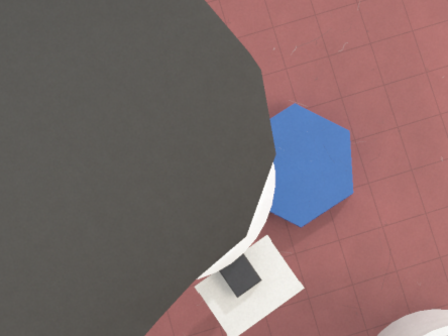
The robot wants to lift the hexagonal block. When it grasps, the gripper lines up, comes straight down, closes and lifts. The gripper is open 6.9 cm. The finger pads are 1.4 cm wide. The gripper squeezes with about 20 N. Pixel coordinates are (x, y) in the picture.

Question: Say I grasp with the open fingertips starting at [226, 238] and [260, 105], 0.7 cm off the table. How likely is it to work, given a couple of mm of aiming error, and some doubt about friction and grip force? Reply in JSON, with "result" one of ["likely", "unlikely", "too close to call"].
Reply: {"result": "unlikely"}
